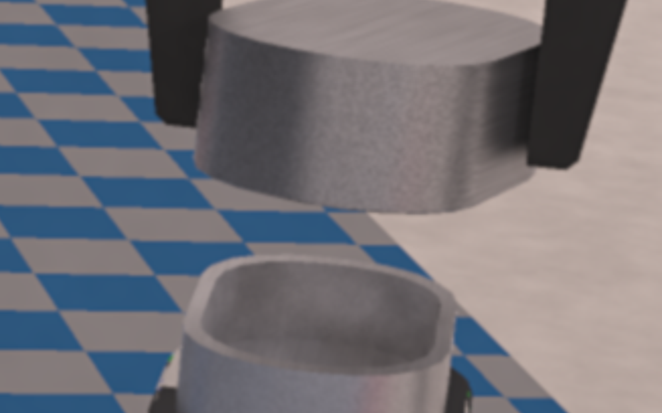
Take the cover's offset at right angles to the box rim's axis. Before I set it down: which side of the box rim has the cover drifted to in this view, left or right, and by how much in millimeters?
Right, 3.6 millimeters

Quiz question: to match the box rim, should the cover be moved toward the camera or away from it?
Toward it

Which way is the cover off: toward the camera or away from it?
Away from the camera, 25.1 mm.

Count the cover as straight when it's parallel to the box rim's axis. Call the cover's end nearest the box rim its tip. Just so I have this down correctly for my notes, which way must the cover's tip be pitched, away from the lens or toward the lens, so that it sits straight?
Away

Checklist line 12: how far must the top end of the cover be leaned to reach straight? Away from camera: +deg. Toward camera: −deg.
-3°
